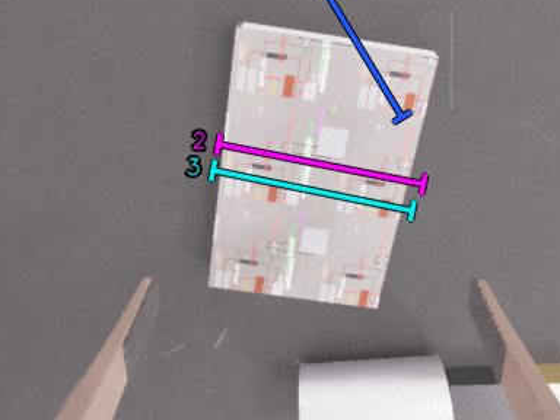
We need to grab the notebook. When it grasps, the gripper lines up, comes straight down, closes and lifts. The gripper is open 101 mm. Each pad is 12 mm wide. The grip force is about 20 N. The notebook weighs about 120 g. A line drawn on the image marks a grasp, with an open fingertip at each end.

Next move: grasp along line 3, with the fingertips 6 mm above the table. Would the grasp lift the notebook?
Yes.
